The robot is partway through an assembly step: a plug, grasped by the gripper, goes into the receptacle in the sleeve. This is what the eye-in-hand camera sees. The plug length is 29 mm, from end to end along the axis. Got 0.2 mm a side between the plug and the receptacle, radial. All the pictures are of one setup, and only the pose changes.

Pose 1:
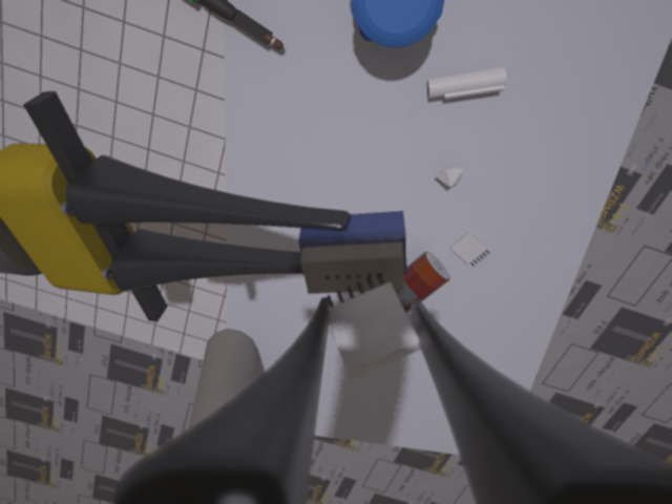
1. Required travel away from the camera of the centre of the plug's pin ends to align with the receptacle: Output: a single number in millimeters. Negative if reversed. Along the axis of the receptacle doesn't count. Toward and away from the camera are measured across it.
0
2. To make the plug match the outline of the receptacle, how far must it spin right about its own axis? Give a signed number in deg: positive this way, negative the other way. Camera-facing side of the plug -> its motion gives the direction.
12
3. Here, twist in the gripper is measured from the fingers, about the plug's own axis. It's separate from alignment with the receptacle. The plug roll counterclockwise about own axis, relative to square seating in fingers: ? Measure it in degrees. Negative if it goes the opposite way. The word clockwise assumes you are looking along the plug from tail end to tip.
18
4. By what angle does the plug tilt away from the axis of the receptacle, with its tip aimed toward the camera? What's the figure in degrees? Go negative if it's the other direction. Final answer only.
3
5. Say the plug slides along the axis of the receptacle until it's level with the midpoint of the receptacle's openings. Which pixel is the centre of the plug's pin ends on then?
(353, 276)

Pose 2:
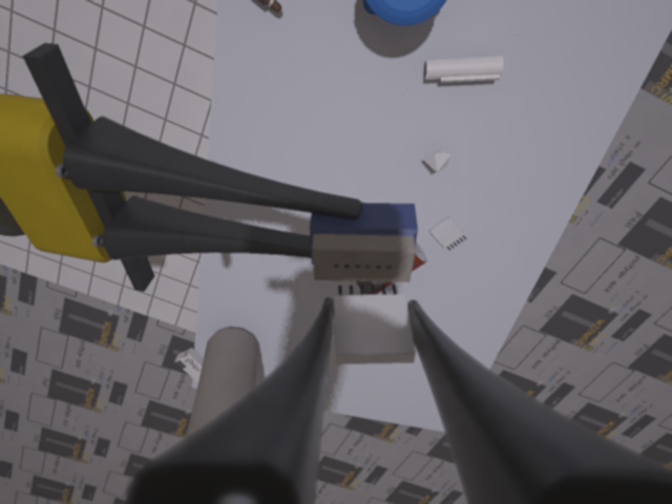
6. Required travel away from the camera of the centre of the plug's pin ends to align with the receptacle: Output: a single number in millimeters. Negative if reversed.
-2
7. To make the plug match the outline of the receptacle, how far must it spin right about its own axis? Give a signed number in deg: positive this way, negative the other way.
0
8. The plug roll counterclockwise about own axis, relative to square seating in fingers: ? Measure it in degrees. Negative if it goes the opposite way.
0
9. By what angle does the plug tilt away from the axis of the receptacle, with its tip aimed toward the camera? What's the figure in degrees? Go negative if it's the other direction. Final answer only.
-6
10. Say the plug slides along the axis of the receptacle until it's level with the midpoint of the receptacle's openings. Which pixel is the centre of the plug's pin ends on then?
(366, 271)
